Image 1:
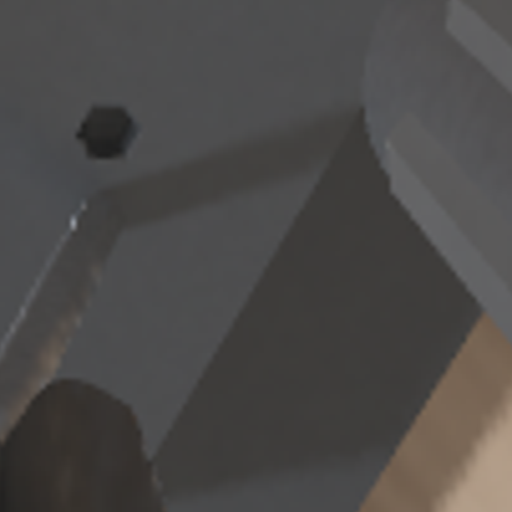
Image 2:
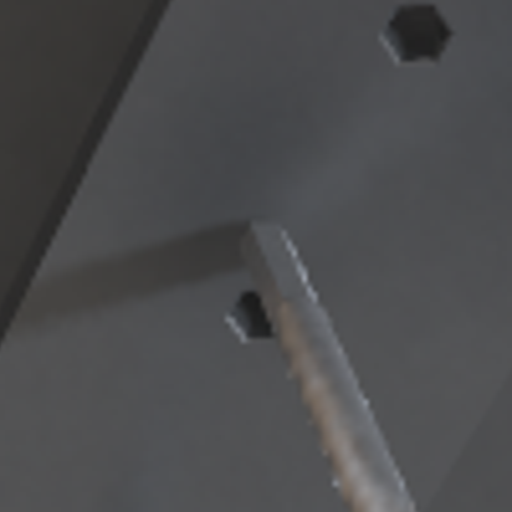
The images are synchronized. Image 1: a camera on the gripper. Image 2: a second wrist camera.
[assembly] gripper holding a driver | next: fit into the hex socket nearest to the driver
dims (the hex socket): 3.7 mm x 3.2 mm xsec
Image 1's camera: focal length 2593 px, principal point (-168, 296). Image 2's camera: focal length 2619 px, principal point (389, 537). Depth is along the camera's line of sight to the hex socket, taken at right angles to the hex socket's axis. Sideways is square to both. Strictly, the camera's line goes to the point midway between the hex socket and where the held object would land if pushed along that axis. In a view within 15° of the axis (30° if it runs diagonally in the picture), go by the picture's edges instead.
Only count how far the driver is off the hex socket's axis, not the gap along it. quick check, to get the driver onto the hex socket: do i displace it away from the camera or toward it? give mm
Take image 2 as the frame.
away from the camera, 5 mm
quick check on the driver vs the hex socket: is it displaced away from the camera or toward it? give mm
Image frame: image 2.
toward the camera, 5 mm
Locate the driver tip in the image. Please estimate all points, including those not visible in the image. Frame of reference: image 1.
(102, 216)
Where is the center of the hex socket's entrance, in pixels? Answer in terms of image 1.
(109, 133)
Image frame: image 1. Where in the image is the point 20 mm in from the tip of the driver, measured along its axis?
(50, 315)
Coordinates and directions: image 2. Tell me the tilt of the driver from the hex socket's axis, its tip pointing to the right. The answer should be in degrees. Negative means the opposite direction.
-16
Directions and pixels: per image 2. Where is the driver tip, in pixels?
(263, 241)
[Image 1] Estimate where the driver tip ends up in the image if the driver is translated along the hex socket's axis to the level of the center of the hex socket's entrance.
(101, 213)
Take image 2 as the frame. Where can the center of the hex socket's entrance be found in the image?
(260, 316)
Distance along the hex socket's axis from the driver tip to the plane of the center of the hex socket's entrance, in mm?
1 mm
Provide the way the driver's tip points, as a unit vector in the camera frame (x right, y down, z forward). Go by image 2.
[-0.24, -0.54, 0.81]
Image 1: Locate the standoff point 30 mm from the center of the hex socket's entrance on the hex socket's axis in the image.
(194, 308)
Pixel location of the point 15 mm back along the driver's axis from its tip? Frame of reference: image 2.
(318, 367)
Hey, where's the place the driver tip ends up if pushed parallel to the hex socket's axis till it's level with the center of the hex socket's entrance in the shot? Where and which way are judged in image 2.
(264, 238)
